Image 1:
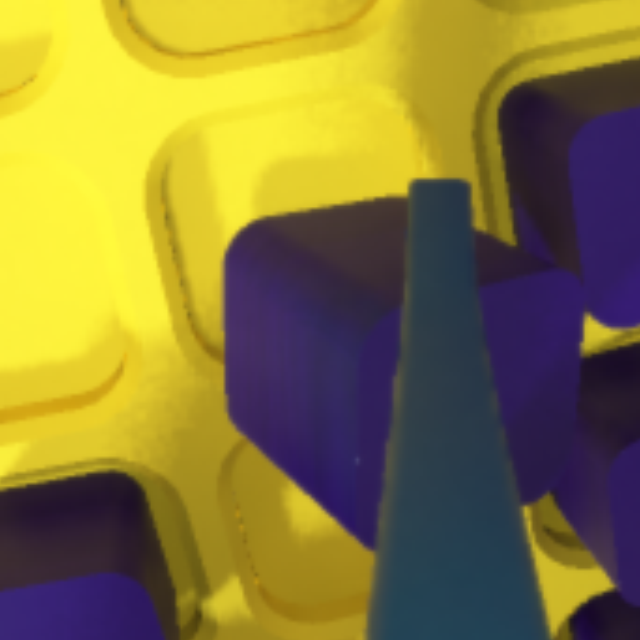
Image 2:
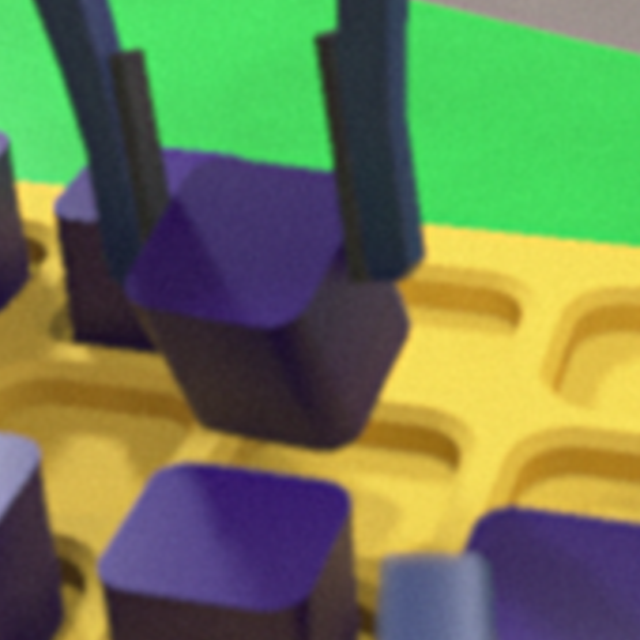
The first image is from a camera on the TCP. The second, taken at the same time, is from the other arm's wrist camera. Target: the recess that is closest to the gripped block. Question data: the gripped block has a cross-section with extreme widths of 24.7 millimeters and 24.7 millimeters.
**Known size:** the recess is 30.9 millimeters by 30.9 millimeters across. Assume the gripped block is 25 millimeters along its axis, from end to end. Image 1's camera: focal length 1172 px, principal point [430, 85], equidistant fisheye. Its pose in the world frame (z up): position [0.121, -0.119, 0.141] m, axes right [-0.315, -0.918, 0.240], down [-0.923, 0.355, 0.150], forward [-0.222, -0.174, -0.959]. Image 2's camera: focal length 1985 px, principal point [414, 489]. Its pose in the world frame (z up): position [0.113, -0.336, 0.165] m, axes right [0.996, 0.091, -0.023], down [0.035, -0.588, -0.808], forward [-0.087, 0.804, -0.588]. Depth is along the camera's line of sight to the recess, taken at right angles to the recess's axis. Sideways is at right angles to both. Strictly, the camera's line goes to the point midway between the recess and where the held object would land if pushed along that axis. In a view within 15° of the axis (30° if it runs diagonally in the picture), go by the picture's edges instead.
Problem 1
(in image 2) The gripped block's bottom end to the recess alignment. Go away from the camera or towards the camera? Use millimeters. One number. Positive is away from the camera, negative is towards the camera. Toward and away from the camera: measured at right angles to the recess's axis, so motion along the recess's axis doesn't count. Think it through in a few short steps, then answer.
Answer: Image 2: leading end at [302, 367], recess at [334, 468]
Image 1: leading end at [330, 316], recess at [306, 242]
Let g be the gap along the axis, d the offset away from image 2's camera, and s the offset to the right in image 2
s ≈ -3.3 mm
In image 2 it looks 13.3 mm out along the axis: 0.82 g + 0.58 d = 13.3
In image 1 it looks -1.3 mm across the axis (right is positive): -1.0 d - 0.08 s = -1.3
Solving: g = 15.1 mm, d = 1.6 mm
Answer: -1.6
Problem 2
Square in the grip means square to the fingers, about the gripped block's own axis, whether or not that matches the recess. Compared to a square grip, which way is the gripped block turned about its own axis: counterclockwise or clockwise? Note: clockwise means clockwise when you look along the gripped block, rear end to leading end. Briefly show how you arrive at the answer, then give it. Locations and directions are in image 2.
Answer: Across its leading end, its midline runs from [220, 353] to [387, 383]
Square in the fingers, that would run from [217, 360] to [390, 375]
So it's rolled about 6° clockwise
Answer: clockwise
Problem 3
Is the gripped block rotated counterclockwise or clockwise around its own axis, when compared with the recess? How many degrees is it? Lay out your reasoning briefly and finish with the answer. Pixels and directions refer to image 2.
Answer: Across its leading end, its midline runs from [220, 353] to [387, 383]
Matched to the recess, that would run from [215, 365] to [392, 370]
So it's rolled about 10° clockwise
Answer: clockwise, 10 deg
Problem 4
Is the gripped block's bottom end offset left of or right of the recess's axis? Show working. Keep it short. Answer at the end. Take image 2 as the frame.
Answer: Leading end at [302, 367], recess at [334, 468]
Gap along the axis ≈ 15.2 mm
Pushed straight in, it lands at [308, 463]
Its miss has a component of 25.0 px left
Scale that way ≈ 7.48 px/mm
Offset = 25.0 / 7.48 = 3.3 mm
Answer: left
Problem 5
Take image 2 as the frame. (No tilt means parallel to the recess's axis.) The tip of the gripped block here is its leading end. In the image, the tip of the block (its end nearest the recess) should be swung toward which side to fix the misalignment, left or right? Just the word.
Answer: left
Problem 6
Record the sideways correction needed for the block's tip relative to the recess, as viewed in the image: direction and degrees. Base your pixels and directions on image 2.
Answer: Left, 13°
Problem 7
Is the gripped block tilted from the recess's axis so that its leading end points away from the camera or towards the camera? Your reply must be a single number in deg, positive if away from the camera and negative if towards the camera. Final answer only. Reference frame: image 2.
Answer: 17
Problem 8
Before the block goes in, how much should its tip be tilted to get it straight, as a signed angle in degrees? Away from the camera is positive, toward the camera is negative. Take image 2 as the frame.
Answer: -17°
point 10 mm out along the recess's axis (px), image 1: [319, 268]
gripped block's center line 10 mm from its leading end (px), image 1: [382, 351]
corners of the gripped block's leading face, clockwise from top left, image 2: [258, 282], [423, 309], [350, 460], [180, 426]
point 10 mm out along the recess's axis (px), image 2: [330, 406]
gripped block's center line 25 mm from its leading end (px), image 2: [244, 238]
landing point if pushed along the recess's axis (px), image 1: [309, 272]
